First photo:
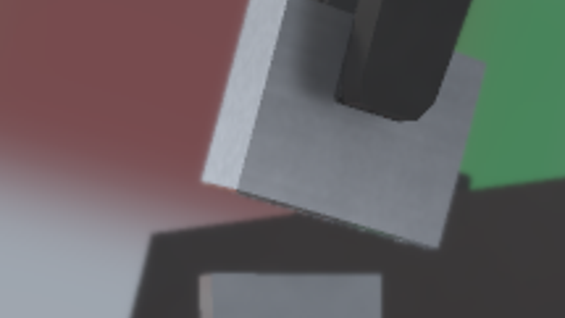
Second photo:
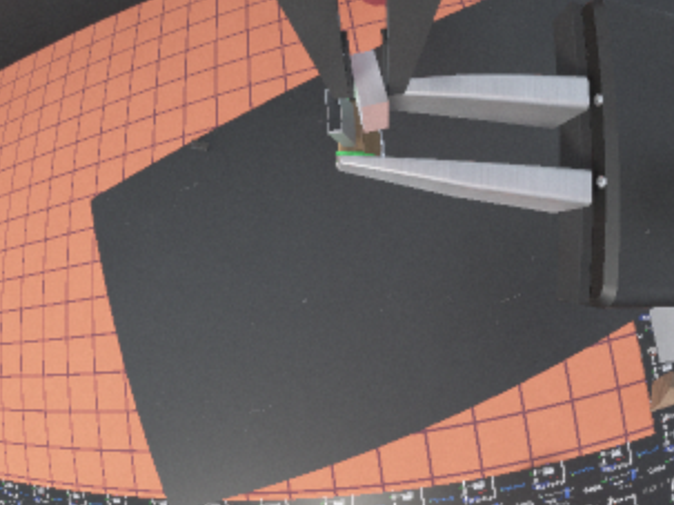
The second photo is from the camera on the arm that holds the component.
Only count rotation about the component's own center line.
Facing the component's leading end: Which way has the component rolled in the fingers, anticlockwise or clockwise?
Clockwise
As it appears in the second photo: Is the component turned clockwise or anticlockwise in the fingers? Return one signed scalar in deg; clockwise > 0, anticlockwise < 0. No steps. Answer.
-9
